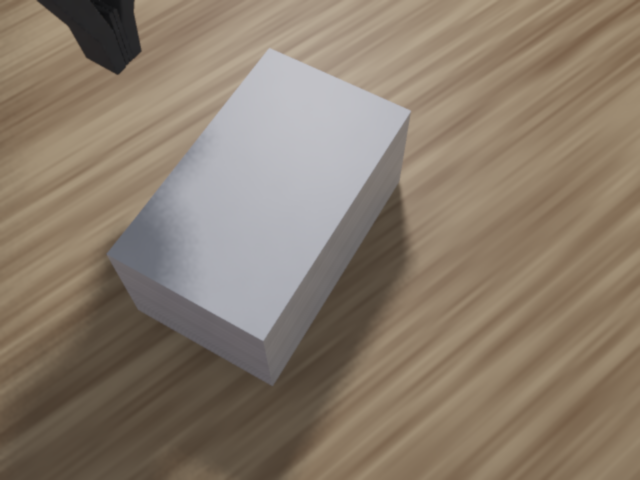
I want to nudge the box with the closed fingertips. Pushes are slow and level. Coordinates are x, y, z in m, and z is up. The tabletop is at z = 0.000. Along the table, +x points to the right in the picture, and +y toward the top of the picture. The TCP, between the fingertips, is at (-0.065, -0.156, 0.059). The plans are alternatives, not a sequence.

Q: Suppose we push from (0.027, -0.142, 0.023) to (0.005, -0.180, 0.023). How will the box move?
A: It slides along with almost no turn.

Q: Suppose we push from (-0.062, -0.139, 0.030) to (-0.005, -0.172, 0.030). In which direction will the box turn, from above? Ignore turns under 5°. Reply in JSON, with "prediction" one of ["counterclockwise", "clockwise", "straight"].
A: {"prediction": "clockwise"}

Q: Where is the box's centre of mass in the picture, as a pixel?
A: (270, 213)

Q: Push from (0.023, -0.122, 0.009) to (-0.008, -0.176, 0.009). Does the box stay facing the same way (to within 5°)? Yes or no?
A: No

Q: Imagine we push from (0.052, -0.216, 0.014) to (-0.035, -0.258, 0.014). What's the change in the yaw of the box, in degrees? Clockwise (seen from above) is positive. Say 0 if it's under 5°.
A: 24

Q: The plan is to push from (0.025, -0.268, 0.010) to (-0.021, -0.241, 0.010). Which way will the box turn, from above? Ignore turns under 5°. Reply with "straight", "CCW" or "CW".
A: CW

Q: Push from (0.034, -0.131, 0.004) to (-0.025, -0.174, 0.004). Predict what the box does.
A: It slides, and turns counterclockwise by about 25° (seen from above).

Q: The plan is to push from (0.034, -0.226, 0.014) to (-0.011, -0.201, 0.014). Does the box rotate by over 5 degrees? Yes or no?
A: No

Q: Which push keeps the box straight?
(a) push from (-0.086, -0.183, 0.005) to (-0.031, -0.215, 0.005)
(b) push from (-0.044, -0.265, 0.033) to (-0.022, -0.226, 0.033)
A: (b)

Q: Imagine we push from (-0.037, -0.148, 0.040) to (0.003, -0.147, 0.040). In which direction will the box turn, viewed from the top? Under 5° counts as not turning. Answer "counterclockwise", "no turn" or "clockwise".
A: clockwise
